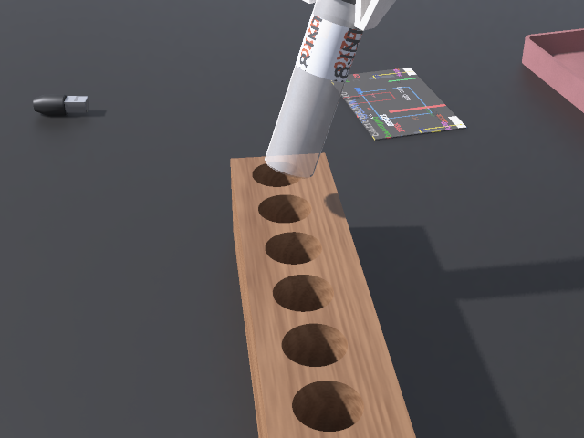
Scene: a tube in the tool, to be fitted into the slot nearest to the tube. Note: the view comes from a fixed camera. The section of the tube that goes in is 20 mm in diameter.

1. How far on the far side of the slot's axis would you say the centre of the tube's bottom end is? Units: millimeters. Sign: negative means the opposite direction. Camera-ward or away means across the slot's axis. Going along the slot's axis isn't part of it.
1.7
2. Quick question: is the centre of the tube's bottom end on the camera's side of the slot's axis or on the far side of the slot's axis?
Far side
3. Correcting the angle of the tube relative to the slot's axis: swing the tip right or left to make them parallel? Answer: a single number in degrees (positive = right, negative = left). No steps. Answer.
18
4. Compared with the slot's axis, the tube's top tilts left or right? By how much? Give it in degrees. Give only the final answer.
18 degrees right
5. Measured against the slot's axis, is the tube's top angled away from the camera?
Yes
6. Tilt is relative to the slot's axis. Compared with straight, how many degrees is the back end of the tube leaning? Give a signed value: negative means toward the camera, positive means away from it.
+13°
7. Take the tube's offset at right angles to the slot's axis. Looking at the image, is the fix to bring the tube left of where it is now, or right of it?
The fix is to bring it left.
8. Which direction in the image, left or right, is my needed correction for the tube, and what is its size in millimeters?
Left, 1.4 mm
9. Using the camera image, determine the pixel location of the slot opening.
[284, 208]
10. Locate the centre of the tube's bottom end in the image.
[288, 168]
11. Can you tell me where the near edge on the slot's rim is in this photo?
[284, 223]
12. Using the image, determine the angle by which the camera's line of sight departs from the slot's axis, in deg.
58
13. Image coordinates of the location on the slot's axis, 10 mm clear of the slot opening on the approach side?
[284, 187]
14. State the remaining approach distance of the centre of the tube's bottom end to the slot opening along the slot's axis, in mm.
17.2 mm
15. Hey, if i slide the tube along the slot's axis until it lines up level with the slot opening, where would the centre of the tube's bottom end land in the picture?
[288, 206]
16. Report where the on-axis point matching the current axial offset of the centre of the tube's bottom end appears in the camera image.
[284, 171]
